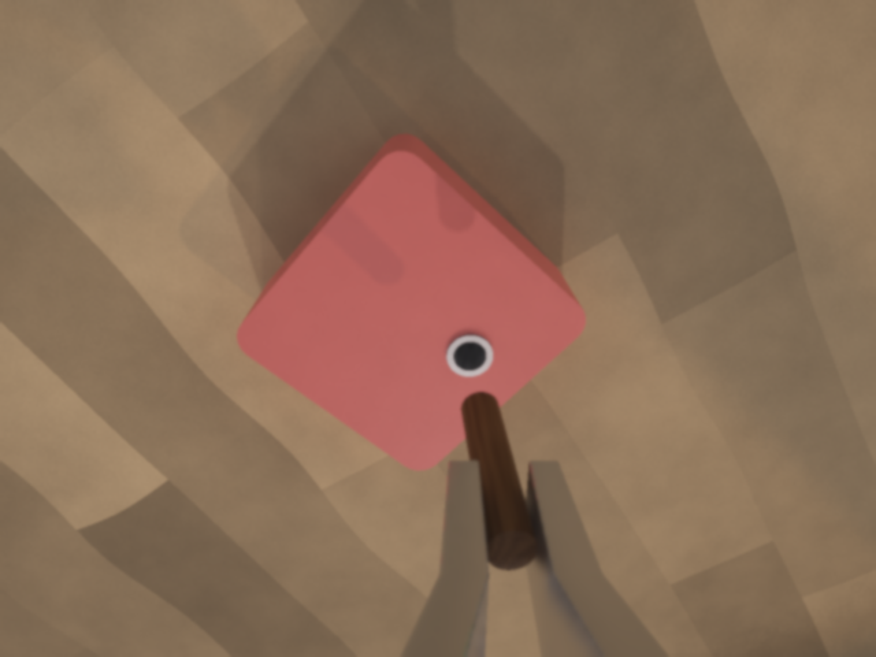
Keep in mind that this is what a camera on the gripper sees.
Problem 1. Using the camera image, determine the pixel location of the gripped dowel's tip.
(479, 408)
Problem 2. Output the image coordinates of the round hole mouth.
(470, 356)
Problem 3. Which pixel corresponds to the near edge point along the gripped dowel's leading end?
(477, 391)
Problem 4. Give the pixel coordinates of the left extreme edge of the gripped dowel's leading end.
(461, 411)
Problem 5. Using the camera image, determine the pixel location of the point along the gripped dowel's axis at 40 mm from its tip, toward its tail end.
(503, 515)
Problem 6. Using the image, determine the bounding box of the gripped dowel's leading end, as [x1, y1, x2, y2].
[460, 391, 498, 424]
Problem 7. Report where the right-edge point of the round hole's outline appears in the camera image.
(486, 353)
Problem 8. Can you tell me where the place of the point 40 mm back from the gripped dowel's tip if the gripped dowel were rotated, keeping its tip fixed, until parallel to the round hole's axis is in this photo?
(497, 515)
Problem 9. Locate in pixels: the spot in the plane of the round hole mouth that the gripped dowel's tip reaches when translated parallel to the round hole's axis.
(470, 346)
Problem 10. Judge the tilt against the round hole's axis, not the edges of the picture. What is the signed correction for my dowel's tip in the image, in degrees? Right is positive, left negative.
2°
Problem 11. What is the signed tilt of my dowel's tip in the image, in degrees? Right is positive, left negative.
-2°
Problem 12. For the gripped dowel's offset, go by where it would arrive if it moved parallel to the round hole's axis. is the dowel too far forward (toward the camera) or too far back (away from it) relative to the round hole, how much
too far forward, 3 mm
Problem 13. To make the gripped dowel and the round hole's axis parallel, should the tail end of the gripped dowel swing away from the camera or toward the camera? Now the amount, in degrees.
0°
